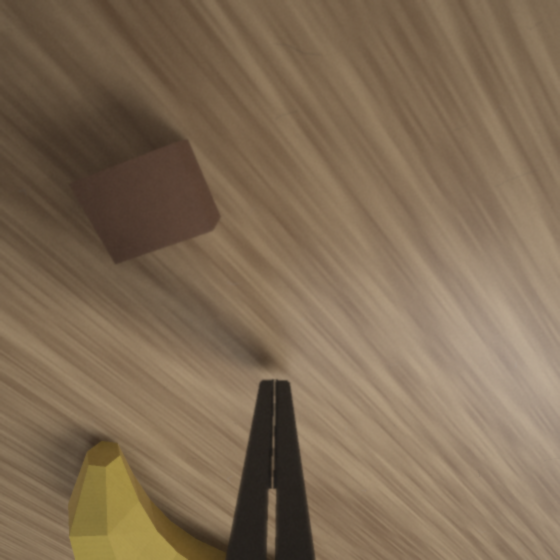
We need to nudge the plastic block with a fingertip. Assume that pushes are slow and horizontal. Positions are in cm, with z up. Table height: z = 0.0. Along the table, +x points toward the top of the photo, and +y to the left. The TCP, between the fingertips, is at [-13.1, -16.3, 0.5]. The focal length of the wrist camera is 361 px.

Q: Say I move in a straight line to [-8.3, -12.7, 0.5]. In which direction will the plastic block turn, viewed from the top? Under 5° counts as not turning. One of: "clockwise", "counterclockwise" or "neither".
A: clockwise
